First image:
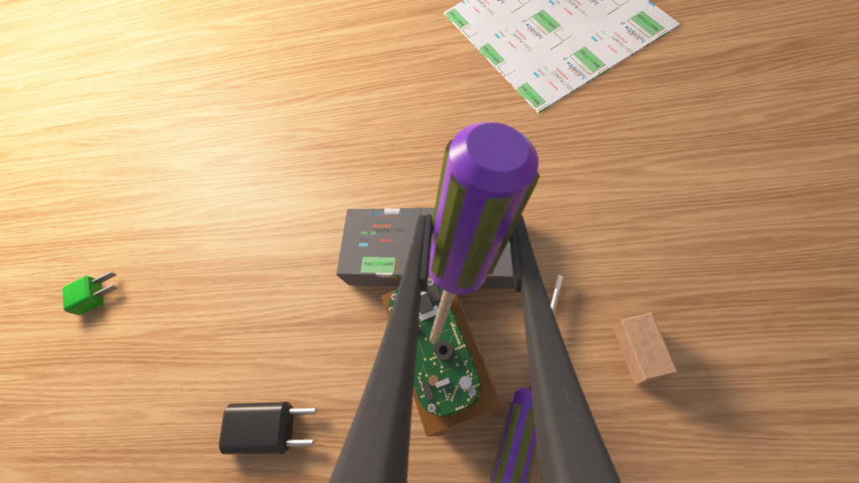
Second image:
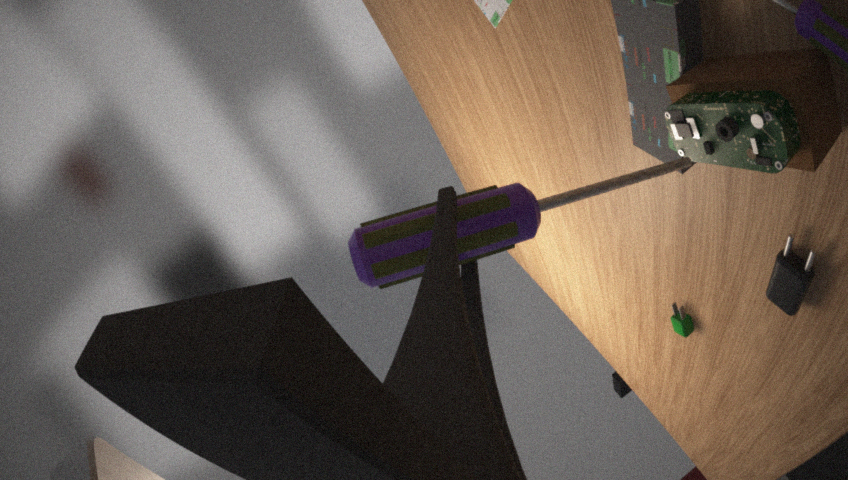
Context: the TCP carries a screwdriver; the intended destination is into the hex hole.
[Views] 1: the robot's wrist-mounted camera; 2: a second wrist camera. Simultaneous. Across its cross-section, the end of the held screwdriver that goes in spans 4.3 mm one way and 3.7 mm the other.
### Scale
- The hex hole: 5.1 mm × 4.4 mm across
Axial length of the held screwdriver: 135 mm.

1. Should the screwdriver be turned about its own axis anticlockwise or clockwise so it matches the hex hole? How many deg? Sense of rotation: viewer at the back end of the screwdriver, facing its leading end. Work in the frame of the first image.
Can't tell exactly from this view: somewhere between 0° and 29° anticlockwise. I'd look again from closer, or from another side.
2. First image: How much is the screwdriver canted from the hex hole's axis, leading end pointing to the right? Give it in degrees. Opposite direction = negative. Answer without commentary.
-16
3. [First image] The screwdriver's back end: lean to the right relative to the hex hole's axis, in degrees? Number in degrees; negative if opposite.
16
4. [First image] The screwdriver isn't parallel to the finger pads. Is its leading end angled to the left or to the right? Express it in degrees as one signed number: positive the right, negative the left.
-10
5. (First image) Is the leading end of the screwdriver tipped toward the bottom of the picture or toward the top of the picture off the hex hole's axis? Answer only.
Down
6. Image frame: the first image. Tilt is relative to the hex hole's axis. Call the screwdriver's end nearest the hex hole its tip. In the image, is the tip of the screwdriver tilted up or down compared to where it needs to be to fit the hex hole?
down
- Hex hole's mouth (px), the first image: (443, 350)
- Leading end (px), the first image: (433, 339)
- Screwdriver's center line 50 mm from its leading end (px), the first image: (446, 300)
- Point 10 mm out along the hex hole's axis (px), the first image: (440, 346)
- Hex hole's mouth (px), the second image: (723, 132)
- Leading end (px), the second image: (688, 161)
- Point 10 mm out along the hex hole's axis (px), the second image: (712, 141)
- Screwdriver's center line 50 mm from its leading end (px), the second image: (595, 189)
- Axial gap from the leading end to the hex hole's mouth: 29 mm
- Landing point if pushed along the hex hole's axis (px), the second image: (723, 131)
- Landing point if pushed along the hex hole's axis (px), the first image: (444, 350)
